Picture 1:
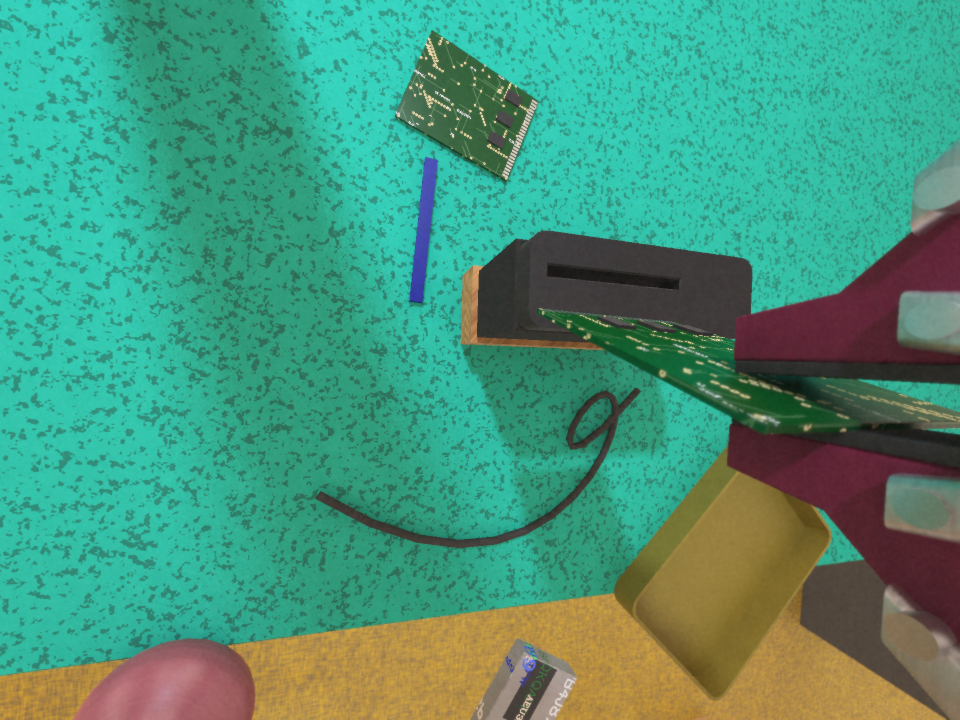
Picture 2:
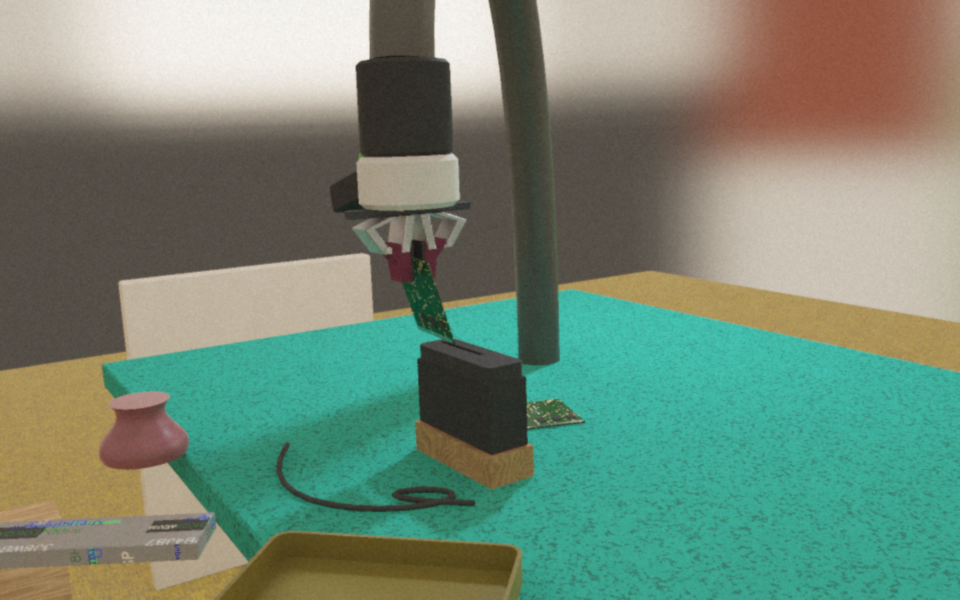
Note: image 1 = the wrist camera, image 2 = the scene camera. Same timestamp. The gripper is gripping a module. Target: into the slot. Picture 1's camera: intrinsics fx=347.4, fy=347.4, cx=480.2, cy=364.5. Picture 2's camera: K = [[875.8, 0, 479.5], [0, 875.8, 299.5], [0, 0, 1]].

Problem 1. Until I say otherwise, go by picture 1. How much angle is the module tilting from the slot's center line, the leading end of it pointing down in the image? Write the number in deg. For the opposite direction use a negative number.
-19
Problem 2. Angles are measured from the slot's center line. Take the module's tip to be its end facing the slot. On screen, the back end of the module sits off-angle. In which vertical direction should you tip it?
Up
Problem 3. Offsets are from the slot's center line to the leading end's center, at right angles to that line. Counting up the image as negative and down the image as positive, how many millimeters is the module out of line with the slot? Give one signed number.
+12.7 mm
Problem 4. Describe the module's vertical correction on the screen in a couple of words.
Move it up
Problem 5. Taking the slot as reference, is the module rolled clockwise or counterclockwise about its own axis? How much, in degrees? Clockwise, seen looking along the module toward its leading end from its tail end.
Clockwise, 1 degree
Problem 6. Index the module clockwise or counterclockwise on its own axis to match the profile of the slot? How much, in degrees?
Counterclockwise, 1 degree
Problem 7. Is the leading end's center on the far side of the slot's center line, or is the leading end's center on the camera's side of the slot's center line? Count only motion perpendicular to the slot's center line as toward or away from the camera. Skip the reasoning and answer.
Camera's side
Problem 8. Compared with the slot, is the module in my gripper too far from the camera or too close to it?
It's too close to the camera.
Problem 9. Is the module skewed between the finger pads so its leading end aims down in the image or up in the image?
Up
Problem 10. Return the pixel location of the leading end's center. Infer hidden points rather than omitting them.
x=610, y=317
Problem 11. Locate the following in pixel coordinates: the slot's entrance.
x=618, y=277
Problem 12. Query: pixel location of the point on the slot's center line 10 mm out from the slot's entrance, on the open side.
x=637, y=271
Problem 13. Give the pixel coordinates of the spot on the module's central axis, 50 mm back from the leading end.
x=761, y=376
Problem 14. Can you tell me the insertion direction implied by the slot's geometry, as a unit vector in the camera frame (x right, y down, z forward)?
[-0.27, -0.03, 0.96]
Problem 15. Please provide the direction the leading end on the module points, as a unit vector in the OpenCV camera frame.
[-0.28, -0.36, 0.89]
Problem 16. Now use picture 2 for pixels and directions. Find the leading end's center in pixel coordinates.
x=436, y=336
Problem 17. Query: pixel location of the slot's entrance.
x=461, y=347
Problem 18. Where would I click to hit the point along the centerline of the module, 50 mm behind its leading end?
x=416, y=280
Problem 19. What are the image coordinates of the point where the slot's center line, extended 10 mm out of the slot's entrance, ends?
x=460, y=335
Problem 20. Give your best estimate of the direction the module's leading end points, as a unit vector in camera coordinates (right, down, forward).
[0.28, 0.88, 0.39]
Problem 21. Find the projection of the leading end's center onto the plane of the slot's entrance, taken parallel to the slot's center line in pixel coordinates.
x=437, y=348
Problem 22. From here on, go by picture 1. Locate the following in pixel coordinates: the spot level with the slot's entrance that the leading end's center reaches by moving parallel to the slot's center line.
x=592, y=320
